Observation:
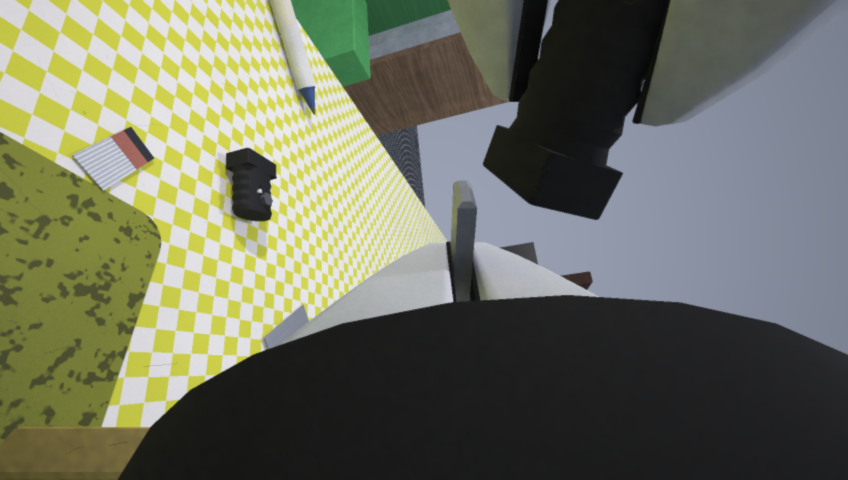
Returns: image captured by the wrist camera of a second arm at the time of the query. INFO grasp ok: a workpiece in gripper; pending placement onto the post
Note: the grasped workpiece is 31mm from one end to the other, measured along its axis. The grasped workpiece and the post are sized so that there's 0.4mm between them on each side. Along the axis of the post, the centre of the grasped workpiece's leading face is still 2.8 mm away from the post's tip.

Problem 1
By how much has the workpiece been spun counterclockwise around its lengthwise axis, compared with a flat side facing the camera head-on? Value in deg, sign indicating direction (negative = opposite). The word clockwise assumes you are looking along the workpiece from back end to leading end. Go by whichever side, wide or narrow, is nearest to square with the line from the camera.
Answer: 33
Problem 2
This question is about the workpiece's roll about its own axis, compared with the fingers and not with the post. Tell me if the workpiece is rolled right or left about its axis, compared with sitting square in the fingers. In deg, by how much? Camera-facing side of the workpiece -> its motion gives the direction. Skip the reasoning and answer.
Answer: left, 26 deg
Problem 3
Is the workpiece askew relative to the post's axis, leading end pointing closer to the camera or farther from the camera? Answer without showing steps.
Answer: closer
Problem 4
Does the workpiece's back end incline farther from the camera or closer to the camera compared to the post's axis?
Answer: farther
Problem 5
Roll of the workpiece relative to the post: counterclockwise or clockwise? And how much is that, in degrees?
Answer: counterclockwise, 11 deg
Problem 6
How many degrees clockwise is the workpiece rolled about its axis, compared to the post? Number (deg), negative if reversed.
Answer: -11
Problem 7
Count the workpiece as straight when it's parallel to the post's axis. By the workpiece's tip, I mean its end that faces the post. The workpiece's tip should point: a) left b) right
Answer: b
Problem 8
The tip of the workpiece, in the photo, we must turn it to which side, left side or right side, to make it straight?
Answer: right
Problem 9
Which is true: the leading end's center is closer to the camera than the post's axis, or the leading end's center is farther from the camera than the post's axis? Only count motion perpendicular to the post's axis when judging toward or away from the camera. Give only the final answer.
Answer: closer
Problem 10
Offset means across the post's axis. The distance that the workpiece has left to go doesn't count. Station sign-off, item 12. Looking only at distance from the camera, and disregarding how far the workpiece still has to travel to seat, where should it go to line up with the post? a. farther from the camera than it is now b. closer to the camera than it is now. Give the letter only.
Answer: a
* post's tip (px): (464, 190)
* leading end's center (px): (534, 189)
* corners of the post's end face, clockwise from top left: (458, 180), (466, 180), (472, 201), (462, 201)
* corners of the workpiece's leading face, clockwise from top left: (480, 164), (537, 179), (601, 221), (529, 205)
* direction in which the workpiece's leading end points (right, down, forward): [-0.29, 0.87, 0.39]
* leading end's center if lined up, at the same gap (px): (465, 177)
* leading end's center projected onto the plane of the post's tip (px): (531, 203)
